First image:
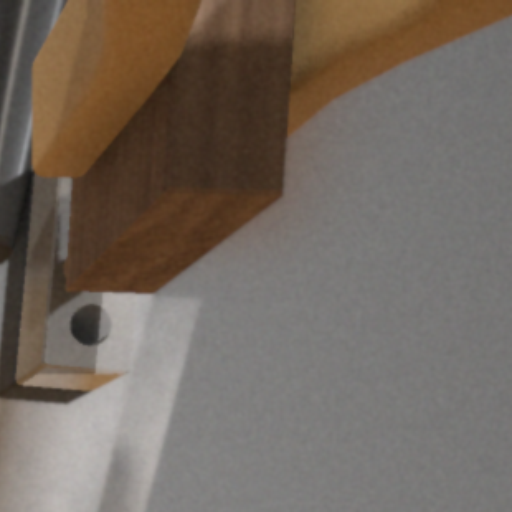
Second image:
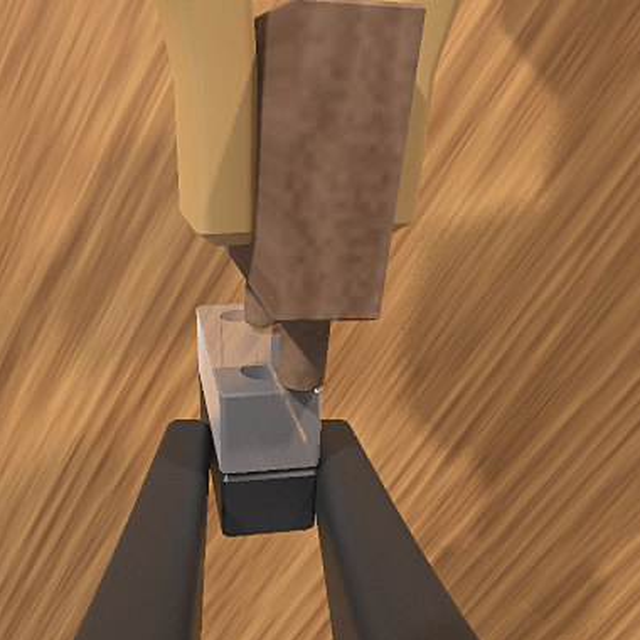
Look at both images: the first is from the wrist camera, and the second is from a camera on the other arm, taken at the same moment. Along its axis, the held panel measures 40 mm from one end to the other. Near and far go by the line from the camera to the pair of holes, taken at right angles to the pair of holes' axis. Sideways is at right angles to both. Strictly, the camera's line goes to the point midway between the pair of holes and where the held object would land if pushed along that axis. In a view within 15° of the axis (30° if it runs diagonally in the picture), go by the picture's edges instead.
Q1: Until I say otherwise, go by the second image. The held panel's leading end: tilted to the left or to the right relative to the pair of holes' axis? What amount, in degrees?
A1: left, 2.7°

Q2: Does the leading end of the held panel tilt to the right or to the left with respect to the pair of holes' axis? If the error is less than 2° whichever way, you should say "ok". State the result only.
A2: left

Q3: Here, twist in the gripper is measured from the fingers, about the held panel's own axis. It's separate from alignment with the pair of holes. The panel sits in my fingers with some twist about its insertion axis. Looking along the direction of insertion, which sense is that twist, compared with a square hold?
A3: Clockwise

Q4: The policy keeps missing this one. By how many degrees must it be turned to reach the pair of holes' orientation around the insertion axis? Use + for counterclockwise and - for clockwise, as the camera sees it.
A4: -1.8°

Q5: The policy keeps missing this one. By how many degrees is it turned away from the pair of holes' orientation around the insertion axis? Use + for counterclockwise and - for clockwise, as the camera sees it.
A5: 1.8°

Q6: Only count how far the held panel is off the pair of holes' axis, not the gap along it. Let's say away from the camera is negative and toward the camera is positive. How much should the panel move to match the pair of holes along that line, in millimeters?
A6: -7 mm

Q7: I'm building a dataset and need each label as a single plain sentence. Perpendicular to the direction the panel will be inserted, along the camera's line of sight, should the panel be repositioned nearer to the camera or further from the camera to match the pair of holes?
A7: It should be repositioned further from the camera.

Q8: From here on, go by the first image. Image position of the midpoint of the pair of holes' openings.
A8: (97, 248)

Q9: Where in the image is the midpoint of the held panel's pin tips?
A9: (86, 191)

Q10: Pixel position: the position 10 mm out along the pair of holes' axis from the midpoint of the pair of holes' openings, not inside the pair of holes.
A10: (129, 219)

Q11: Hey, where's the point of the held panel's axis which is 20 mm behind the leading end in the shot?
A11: (147, 116)

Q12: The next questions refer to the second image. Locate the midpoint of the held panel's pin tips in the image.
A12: (278, 350)

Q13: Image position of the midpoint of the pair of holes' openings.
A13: (249, 339)

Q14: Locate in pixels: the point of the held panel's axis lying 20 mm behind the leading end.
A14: (289, 205)

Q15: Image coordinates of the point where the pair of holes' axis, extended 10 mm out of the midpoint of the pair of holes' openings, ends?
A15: (250, 276)

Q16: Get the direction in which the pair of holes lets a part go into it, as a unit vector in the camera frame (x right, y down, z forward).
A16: [0.01, 0.89, 0.45]

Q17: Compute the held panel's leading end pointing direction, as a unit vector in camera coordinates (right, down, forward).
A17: [-0.04, 0.89, 0.45]

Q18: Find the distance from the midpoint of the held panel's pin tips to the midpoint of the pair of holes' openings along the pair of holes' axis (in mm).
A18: 1 mm

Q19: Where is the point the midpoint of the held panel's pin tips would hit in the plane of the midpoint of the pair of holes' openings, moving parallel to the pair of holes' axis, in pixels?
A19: (278, 358)

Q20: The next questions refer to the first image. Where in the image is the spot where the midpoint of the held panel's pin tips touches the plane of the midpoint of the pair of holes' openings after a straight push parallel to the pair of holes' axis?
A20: (83, 195)

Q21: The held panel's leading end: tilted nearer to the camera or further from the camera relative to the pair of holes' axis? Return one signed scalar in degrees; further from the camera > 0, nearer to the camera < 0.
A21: 1.6
